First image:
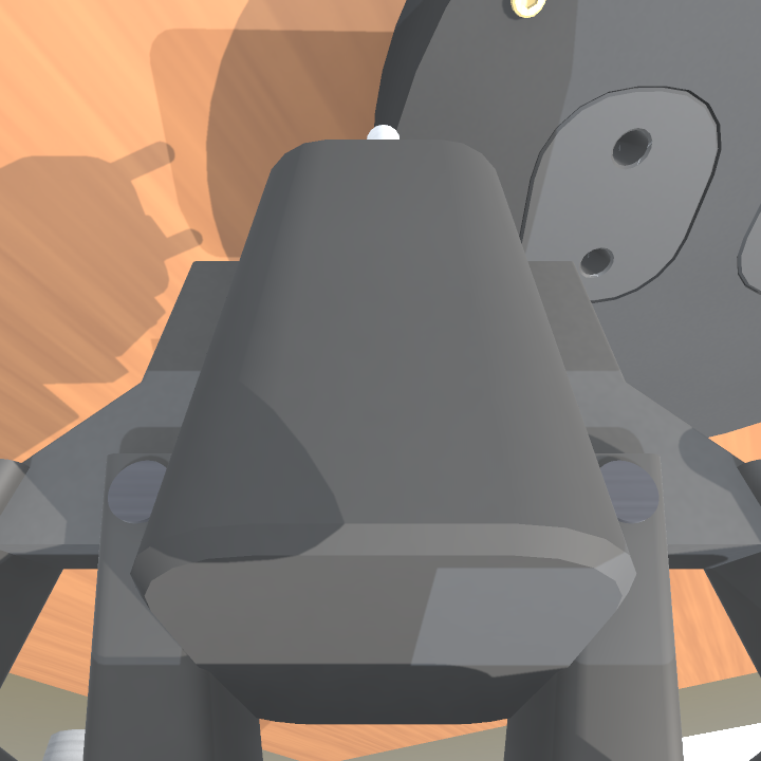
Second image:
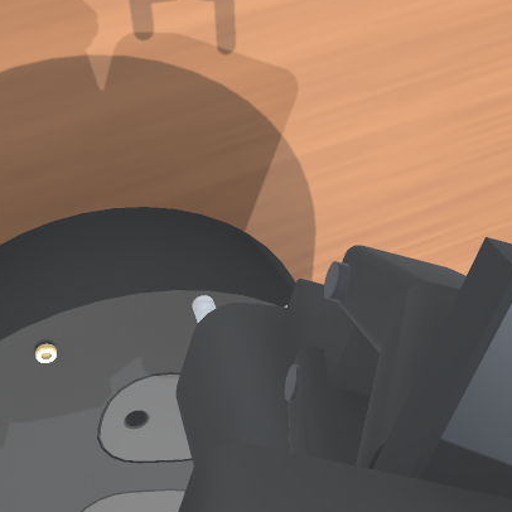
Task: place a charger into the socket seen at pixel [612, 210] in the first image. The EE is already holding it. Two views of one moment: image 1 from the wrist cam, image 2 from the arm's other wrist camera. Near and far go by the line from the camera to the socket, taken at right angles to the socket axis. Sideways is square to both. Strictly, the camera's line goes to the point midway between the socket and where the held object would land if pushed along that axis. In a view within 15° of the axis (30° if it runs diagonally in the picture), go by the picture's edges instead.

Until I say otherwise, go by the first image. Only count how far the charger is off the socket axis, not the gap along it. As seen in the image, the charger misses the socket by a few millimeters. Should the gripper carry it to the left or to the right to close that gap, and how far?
To the right, 29 mm

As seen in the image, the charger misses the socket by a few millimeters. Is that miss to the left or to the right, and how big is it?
To the left, 29 mm

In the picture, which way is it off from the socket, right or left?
left

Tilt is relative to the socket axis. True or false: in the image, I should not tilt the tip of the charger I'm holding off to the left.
False

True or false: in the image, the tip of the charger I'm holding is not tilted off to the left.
True

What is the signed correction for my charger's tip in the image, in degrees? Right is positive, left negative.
-5°

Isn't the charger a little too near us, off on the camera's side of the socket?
Yes

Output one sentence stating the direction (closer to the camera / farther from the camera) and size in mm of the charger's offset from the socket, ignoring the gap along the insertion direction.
The charger is 23 mm closer to the camera.
